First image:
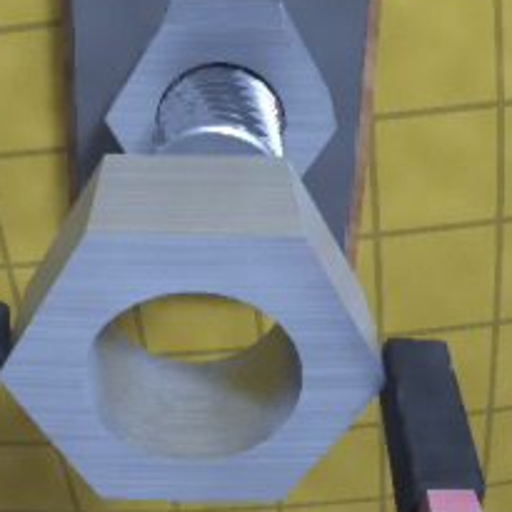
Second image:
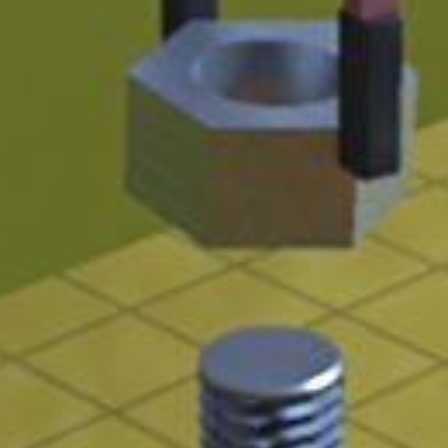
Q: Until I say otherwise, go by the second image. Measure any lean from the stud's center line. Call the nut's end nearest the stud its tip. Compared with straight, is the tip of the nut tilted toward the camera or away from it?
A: The tip is tilted 2.1° away from the camera.
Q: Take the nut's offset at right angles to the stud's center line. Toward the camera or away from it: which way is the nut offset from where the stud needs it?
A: Away
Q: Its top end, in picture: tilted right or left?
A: right
